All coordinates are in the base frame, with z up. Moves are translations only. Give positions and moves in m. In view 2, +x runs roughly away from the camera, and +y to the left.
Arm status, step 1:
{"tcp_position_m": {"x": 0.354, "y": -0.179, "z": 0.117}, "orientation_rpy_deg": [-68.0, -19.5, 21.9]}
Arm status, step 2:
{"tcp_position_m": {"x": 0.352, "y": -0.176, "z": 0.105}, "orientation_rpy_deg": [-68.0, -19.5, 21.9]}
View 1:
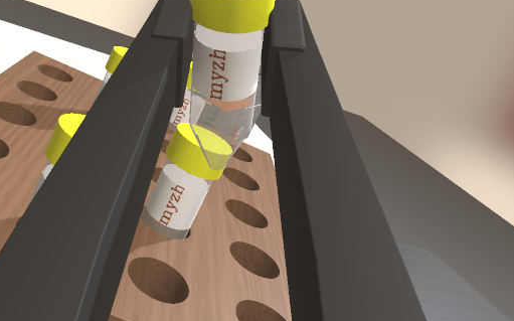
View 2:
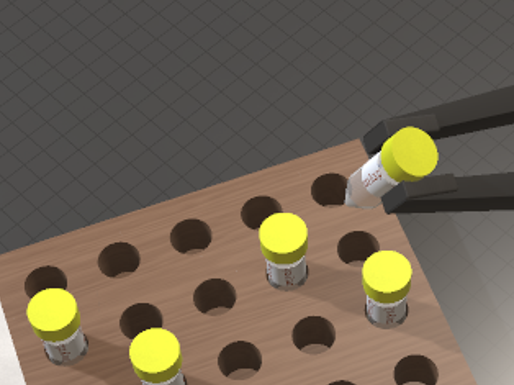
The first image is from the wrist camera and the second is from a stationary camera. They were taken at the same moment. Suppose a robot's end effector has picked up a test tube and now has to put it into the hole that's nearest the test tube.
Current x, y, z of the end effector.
{"x": 0.352, "y": -0.176, "z": 0.105}

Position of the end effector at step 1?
{"x": 0.354, "y": -0.179, "z": 0.117}

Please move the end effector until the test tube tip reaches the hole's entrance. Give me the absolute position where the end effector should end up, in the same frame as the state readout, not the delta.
{"x": 0.352, "y": -0.179, "z": 0.069}
